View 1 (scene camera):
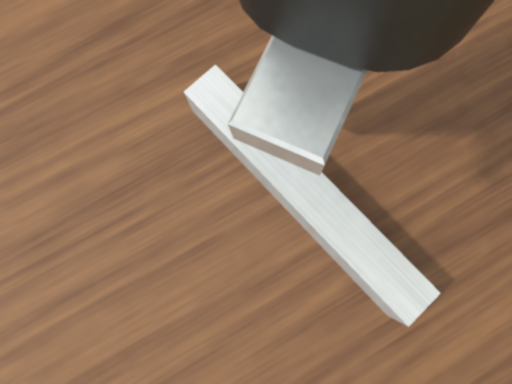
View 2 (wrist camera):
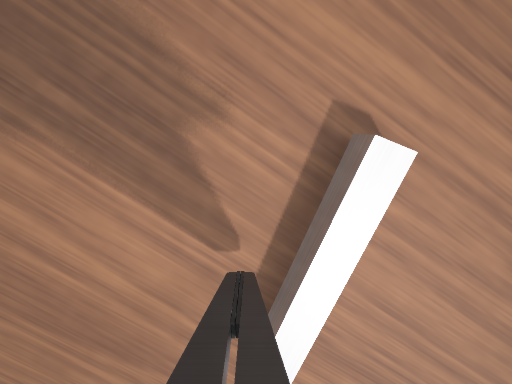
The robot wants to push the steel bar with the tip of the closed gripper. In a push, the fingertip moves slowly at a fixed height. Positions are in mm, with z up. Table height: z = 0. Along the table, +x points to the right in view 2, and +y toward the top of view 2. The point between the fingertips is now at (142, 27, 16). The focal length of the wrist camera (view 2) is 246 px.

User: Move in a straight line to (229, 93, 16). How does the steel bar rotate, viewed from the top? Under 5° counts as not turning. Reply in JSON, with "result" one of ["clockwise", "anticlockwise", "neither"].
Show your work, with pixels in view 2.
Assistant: The push goes from (241, 276) to (425, 153).
In view 2, it goes mostly right.
The center of mass is at (317, 269). Projected to the push's height, it's at (319, 273).
The push's line passes above the center of mass.
Pushing right, above the center of mass, turns it clockwise.
Answer: {"result": "clockwise"}

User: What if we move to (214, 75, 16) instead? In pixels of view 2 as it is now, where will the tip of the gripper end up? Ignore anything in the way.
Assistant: (388, 190)

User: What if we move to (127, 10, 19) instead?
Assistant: (214, 309)
